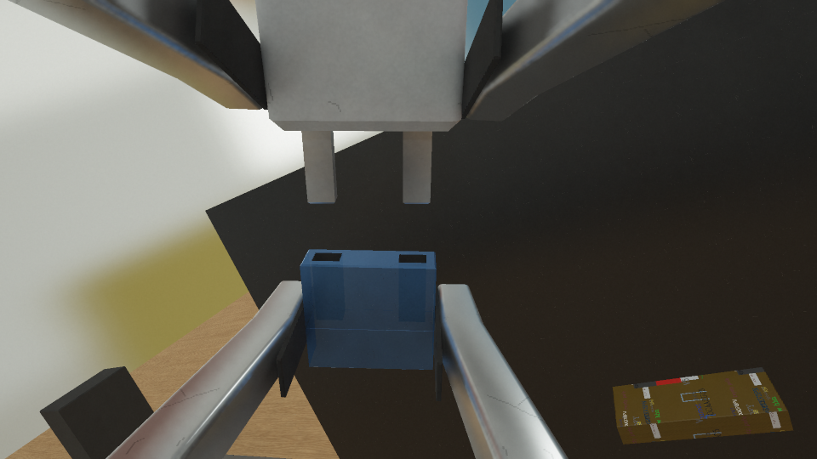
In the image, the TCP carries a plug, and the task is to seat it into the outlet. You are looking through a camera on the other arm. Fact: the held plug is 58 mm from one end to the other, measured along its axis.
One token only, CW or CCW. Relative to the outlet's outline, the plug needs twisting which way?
CW

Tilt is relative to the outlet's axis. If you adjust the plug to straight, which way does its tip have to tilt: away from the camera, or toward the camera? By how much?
Toward the camera, 2 degrees

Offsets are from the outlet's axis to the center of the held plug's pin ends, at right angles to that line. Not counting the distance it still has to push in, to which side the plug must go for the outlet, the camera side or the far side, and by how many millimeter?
To the far side, 4.0 mm.

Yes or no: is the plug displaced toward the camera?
Yes

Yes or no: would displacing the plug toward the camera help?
No
